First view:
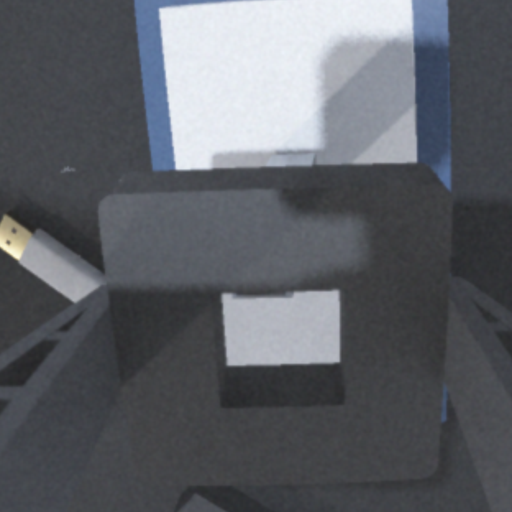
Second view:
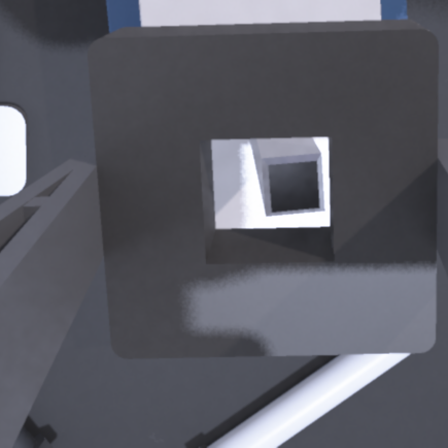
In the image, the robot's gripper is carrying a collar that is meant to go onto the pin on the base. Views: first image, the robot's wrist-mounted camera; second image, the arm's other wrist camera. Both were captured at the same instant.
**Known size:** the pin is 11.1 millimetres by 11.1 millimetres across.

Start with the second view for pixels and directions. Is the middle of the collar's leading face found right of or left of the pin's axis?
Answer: Left

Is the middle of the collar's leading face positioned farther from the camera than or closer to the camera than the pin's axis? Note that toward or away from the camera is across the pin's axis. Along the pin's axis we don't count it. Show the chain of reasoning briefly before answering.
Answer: The second view: leading end at (270, 172), pin at (294, 186)
The first view: leading end at (281, 313), pin at (258, 272)
Let g be the gap along the axis, d the offset away from the second view's camera, and s the offset to the right in the second view
s ≈ -3.1 mm
In the second view it looks -3.7 mm out along the axis: 0.3 g + 0.95 d + 0.04 s = -3.7
In the first view it looks 5.2 mm out along the axis: 0.43 g - 0.72 d + 0.55 s = 5.2
Solving: g = 6.4 mm, d = -5.8 mm
Answer: Closer

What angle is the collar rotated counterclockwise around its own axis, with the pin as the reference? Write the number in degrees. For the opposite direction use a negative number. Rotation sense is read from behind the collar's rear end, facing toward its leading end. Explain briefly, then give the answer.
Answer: Across its leading end, its midline runs from (121, 176) to (421, 169)
Matched to the pin, that would run from (122, 181) to (421, 164)
So it's rolled about 2° clockwise
Answer: -2
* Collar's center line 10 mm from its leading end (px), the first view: (280, 339)
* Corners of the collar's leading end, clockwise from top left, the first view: (118, 171), (434, 161), (423, 431), (150, 438)
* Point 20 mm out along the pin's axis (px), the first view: (239, 325)
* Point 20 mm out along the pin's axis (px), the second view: (308, 224)
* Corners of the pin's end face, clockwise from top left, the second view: (268, 165), (317, 160), (320, 208), (271, 212)
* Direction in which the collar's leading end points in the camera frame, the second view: [0.01, -0.19, 0.98]
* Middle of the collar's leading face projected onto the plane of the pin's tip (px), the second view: (268, 163)
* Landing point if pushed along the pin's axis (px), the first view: (285, 296)
